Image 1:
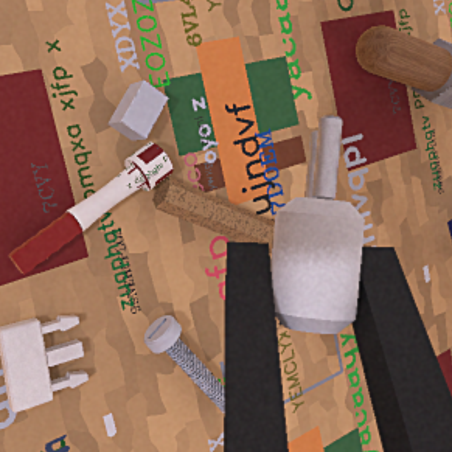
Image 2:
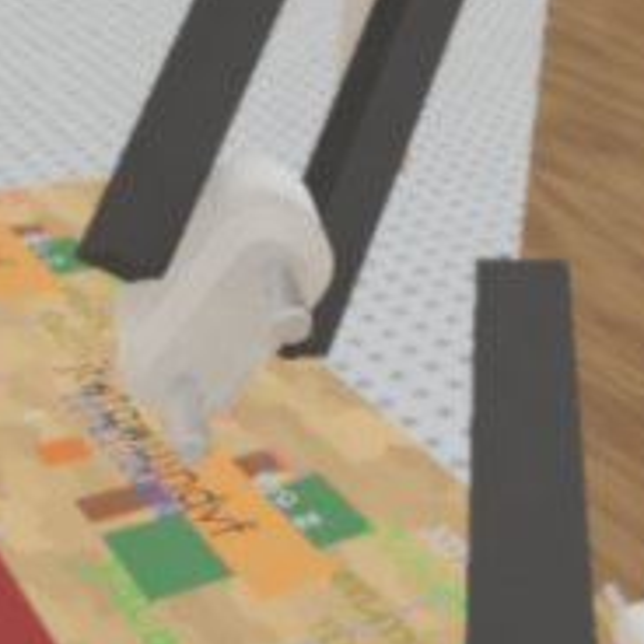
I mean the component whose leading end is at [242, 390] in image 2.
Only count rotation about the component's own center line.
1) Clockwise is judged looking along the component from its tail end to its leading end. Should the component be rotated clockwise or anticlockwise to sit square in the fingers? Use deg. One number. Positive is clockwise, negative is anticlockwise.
4
